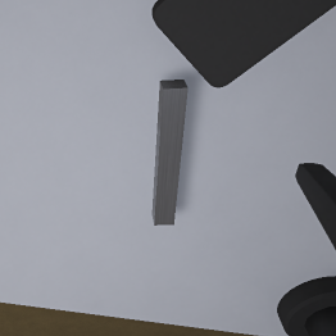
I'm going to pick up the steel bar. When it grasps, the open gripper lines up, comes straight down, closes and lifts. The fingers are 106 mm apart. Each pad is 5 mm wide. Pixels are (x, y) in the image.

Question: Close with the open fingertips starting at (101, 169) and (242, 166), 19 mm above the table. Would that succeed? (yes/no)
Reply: no
